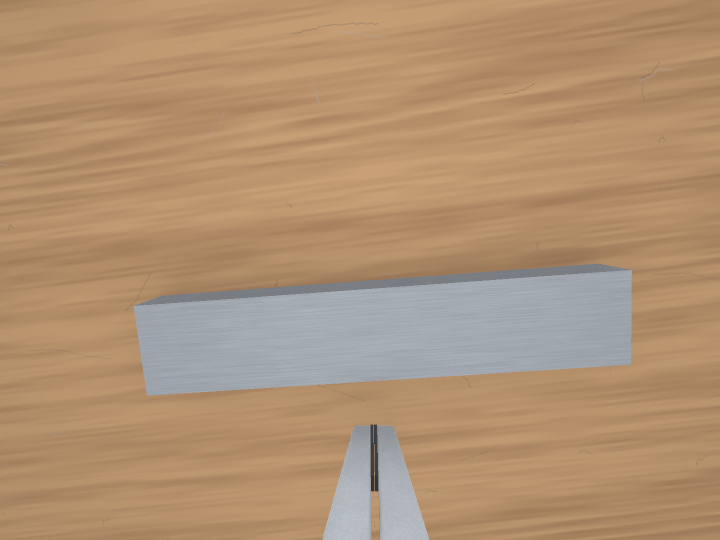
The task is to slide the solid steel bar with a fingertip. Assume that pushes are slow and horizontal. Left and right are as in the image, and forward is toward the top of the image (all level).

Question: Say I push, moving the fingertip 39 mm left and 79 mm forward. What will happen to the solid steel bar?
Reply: It slides, and turns clockwise by about 30° (seen from above).

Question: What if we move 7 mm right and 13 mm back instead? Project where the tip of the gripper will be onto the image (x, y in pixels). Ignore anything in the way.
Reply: (390, 460)
